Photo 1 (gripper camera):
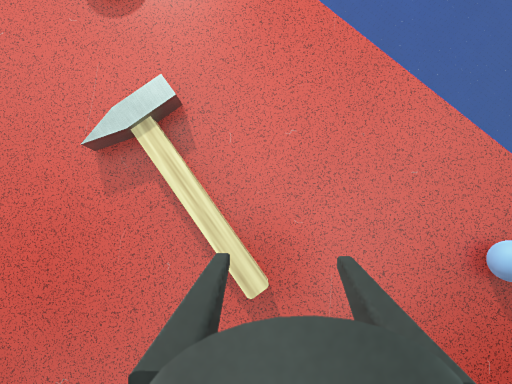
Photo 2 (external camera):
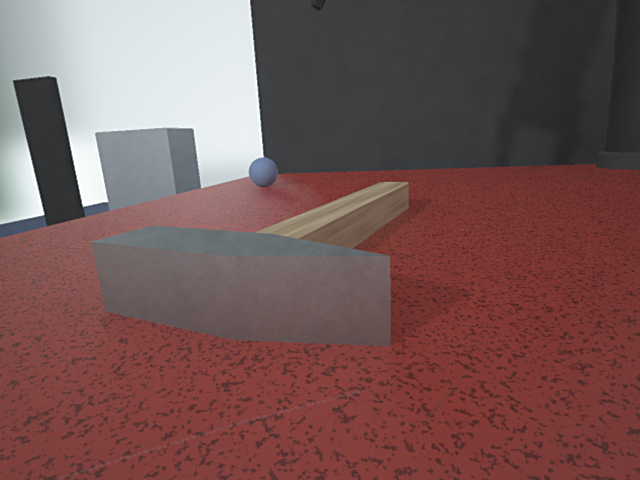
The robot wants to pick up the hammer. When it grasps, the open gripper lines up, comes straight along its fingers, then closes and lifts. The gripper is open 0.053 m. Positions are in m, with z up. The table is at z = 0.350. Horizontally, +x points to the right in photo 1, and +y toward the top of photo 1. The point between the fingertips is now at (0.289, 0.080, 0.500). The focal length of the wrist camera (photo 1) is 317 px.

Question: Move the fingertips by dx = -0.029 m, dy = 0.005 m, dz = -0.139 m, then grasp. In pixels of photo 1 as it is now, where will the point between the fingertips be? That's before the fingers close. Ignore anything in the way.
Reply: (243, 241)

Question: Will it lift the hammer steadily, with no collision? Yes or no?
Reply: No
